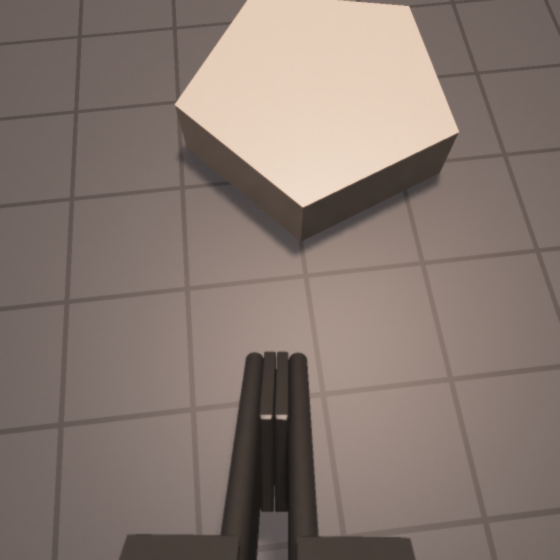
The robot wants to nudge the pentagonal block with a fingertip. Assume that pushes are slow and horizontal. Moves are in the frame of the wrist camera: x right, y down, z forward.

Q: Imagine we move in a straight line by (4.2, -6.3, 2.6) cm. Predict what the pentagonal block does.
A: It slides, and turns counterclockwise by about 20° (seen from above).

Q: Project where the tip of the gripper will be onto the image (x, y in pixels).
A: (433, 141)

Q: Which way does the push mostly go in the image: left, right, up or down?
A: up

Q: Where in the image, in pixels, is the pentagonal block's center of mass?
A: (317, 105)

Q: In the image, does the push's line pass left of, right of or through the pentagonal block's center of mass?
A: Right of it
